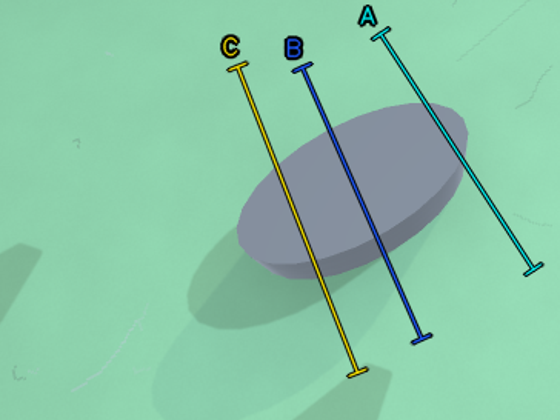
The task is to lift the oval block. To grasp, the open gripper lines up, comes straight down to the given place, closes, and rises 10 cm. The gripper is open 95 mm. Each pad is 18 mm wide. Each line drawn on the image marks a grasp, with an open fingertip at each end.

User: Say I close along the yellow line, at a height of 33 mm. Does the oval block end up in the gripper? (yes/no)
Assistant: no
